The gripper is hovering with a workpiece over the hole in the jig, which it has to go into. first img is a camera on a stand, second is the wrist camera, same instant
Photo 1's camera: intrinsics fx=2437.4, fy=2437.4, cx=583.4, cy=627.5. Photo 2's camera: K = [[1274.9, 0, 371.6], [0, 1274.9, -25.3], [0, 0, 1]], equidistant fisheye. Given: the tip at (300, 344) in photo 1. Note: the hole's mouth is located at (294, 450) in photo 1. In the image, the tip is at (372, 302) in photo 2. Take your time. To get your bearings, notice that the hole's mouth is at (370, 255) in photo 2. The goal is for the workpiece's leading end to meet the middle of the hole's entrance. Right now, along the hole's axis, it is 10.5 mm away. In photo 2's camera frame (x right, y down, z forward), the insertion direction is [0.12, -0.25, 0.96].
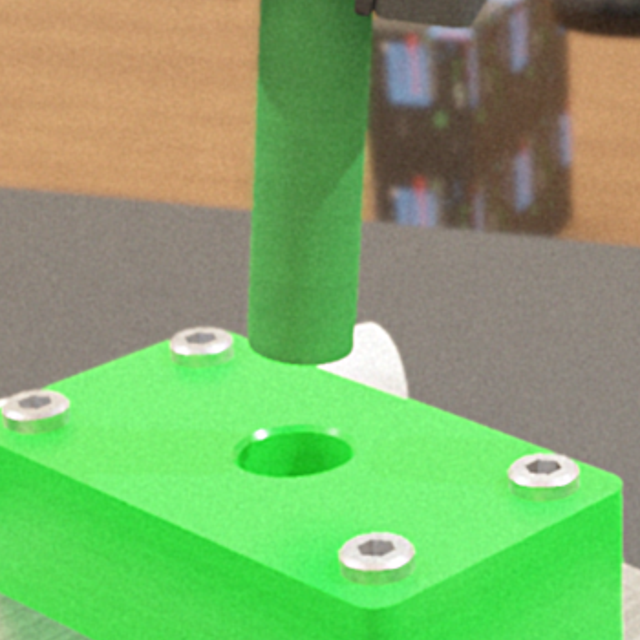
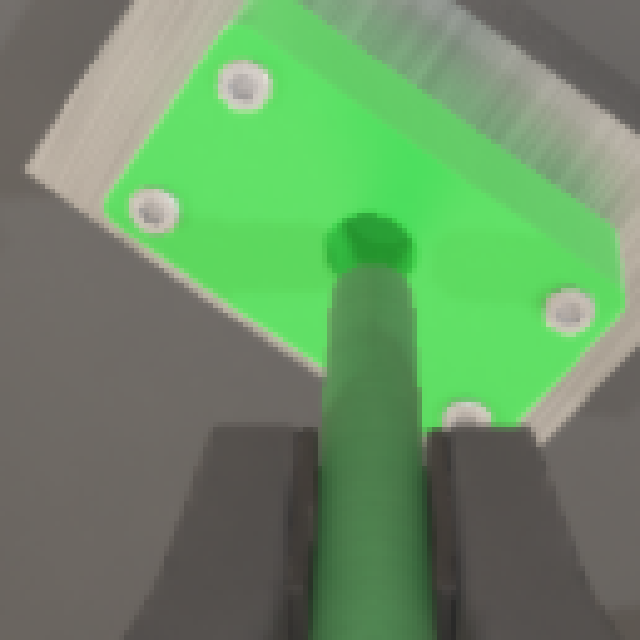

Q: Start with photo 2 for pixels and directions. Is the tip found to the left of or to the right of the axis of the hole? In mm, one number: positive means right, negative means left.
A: 1.5
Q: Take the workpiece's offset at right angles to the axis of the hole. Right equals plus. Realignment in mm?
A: -1.5 mm
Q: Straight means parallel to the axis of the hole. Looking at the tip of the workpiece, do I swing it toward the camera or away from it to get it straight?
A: Toward
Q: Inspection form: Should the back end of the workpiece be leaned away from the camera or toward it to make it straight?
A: The back end should be leaned 1.6° away from the camera.
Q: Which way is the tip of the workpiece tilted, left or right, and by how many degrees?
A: Left, 6.8 degrees
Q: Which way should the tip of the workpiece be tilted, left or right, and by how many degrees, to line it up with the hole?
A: Right, 6.8 degrees
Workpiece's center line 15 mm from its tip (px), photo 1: (308, 181)
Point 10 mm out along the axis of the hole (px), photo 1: (285, 347)
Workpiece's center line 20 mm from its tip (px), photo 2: (372, 404)
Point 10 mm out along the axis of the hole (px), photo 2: (358, 296)
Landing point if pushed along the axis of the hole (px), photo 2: (383, 258)
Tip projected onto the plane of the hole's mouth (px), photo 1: (309, 452)
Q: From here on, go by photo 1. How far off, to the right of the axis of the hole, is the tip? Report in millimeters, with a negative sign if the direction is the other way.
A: 1.4
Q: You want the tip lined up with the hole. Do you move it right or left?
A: Left
